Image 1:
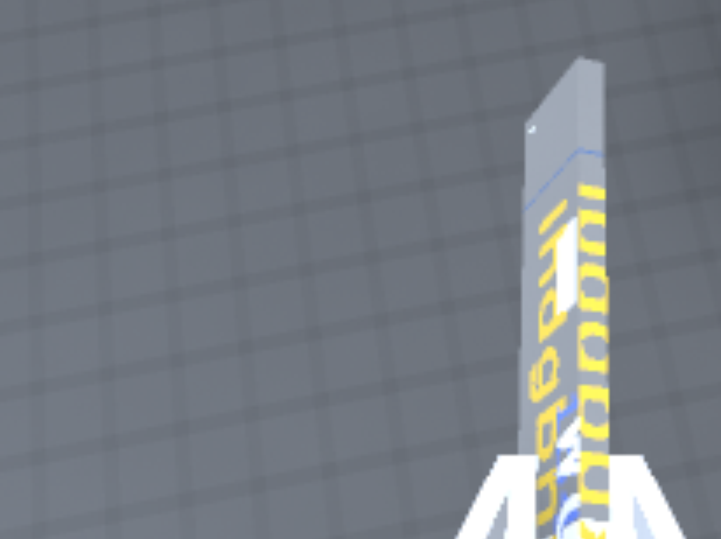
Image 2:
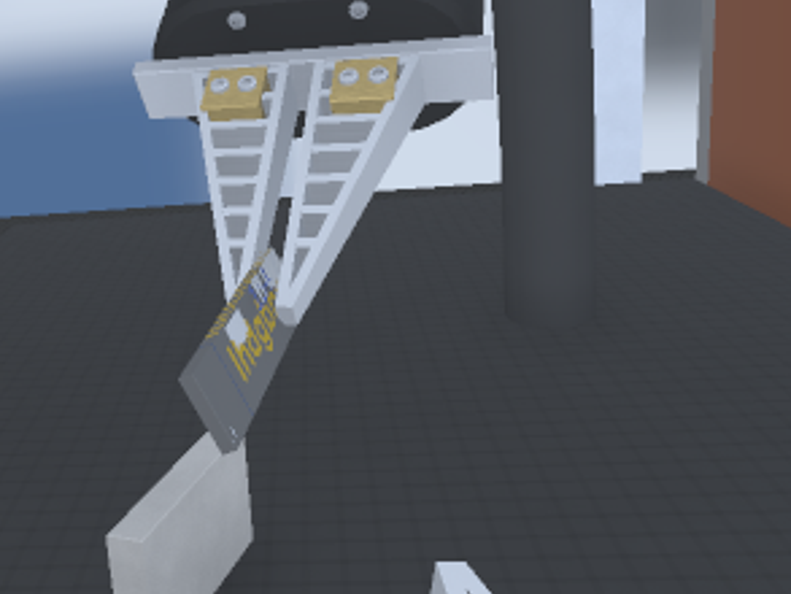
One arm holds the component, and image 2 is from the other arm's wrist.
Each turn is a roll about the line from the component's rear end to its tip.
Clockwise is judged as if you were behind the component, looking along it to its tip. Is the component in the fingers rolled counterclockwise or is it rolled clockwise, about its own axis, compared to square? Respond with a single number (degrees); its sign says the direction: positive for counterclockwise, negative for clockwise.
-23
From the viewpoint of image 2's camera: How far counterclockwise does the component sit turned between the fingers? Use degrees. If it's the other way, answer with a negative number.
23
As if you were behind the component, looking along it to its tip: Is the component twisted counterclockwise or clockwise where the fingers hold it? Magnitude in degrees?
clockwise, 23 degrees
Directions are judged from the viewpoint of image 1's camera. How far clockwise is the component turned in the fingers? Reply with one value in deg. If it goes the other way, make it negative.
23
